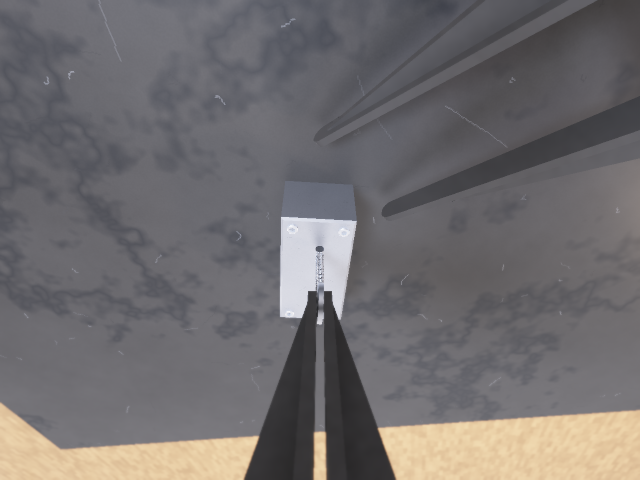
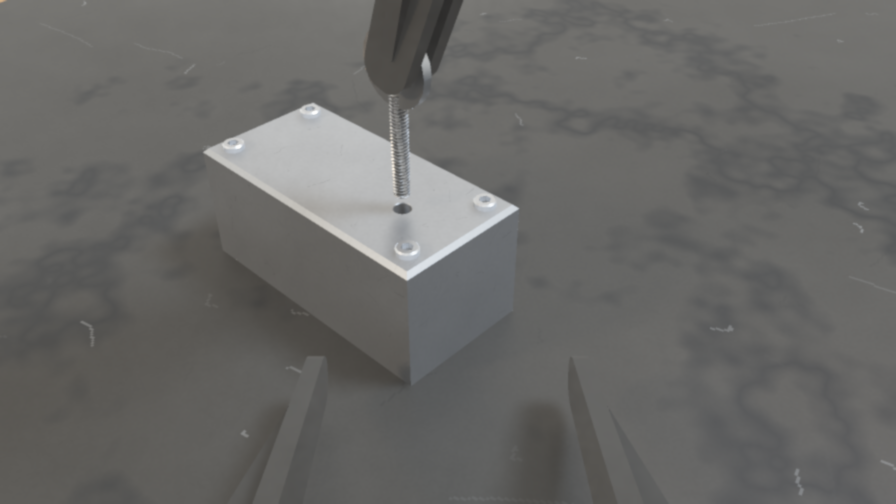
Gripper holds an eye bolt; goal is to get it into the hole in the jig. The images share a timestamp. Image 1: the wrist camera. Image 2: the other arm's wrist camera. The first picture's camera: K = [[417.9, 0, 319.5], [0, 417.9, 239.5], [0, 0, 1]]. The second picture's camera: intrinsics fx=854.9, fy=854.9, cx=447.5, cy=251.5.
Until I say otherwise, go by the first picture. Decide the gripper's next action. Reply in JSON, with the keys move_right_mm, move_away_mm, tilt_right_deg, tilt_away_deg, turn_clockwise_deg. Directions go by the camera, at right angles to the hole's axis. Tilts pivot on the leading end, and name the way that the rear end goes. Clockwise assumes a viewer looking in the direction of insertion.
{"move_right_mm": 0.0, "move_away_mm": 0.0, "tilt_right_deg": 0, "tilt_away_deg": 0, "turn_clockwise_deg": 0}
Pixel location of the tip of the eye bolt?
x=319, y=254
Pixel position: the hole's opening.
x=319, y=249
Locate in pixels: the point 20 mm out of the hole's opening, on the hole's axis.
x=319, y=278
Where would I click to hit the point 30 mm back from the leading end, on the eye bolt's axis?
x=319, y=301
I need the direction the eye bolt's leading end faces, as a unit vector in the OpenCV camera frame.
[0.00, -0.65, 0.76]
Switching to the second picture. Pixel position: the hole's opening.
x=402, y=208
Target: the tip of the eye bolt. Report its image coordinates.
x=402, y=194
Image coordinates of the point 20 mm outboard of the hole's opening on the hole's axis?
x=399, y=129
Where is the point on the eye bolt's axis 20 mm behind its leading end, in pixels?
x=398, y=113
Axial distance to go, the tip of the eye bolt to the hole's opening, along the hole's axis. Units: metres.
0.0038 m
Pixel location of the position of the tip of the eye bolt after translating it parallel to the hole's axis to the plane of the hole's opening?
x=402, y=208
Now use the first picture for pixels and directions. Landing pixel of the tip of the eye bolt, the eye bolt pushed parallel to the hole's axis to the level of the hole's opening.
x=319, y=249
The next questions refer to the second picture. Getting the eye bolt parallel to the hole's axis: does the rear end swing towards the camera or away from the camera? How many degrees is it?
0°
